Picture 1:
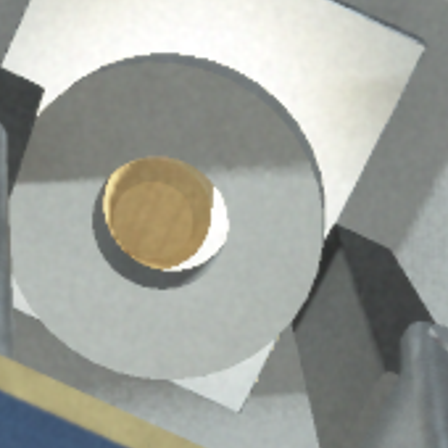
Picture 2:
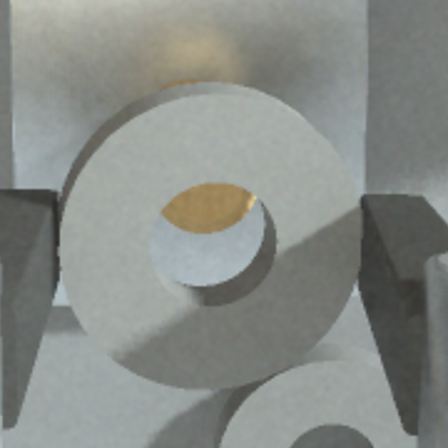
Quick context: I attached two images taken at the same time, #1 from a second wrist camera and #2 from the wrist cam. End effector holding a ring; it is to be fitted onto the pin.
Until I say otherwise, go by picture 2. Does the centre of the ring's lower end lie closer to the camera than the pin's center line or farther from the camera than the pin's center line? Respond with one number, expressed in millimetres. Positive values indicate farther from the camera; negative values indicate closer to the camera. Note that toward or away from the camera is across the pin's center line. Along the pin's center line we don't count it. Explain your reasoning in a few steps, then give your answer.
Picture 2: leading end at (203, 226), pin at (205, 185)
Picture 1: leading end at (168, 206), pin at (152, 220)
Let g be the gap along the axis, d the offset away from picture 2's camera, and s the offset to the right in picture 2
s ≈ -1.2 mm
In picture 2 it looks 4.0 mm out along the axis: 0.28 g + 0.96 d + 0.01 s = 4.0
In picture 1 it looks -1.6 mm out along the axis: 0.3 g - 0.95 d + 0.02 s = -1.6
Solving: g = 4.1 mm, d = 3.0 mm
Answer: 3.0
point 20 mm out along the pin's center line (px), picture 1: (137, 287)
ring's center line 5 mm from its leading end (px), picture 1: (161, 220)
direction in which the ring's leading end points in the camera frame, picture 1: [0.16, -0.14, 0.98]
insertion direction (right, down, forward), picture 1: [0.08, -0.17, 0.98]
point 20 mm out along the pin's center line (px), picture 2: (221, 244)
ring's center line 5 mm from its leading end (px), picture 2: (211, 241)
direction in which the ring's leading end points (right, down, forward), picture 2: [-0.14, -0.19, 0.97]
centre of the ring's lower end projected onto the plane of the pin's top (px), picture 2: (201, 215)
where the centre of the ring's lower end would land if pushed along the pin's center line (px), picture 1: (170, 195)
